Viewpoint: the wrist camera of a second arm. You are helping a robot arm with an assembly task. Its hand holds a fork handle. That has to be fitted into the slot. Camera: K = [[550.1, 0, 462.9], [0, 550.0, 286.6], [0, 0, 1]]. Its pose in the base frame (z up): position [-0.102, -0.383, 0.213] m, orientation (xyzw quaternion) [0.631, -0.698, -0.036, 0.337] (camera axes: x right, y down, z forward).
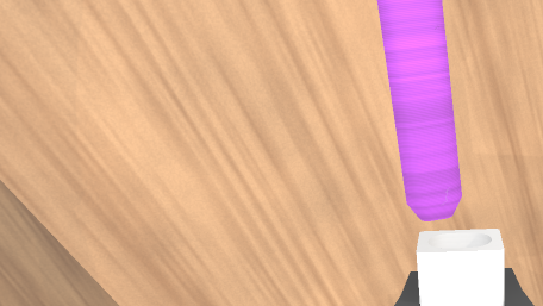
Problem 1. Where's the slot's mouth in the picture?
(459, 240)
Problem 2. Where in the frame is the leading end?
(436, 216)
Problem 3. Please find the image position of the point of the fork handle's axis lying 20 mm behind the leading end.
(424, 122)
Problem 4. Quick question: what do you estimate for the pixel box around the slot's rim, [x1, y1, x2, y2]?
[428, 232, 491, 248]
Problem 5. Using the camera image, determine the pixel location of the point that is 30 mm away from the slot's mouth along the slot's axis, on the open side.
(454, 99)
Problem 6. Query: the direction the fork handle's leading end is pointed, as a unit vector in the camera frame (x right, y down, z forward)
[0.10, 0.91, 0.41]
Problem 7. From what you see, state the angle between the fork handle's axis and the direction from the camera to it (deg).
73.3
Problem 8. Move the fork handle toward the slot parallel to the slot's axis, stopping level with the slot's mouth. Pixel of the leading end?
(438, 242)
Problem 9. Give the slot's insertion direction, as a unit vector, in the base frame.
[-0.99, 0.00, 0.13]
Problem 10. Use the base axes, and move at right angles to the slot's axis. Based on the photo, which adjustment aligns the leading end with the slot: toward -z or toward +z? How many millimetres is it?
1.3 mm +z
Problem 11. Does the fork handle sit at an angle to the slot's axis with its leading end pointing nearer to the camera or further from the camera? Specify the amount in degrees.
0.1 deg further
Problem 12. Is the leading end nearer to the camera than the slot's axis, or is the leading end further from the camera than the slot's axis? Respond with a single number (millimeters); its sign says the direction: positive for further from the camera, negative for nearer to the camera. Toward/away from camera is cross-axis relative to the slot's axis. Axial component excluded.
-0.6
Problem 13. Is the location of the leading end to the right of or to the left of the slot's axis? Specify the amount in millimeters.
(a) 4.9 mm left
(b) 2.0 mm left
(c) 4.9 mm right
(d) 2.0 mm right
a
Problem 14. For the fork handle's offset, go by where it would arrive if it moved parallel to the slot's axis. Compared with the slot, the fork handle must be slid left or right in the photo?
Right
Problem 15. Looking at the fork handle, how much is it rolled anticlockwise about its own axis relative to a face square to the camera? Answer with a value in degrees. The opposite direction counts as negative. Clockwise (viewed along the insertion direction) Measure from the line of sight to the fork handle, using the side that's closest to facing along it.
9.4
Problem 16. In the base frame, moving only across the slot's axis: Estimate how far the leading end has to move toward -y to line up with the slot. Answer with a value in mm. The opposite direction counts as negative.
4.7
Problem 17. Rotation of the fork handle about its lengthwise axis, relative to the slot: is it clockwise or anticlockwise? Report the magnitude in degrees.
12.9 deg anticlockwise
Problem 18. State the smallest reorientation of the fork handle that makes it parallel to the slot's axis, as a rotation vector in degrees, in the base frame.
[0, -1, -3]
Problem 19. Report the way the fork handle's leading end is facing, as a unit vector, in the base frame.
[-0.99, -0.06, 0.16]
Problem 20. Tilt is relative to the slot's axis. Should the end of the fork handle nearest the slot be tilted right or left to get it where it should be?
left
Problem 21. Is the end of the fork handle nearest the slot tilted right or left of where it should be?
right
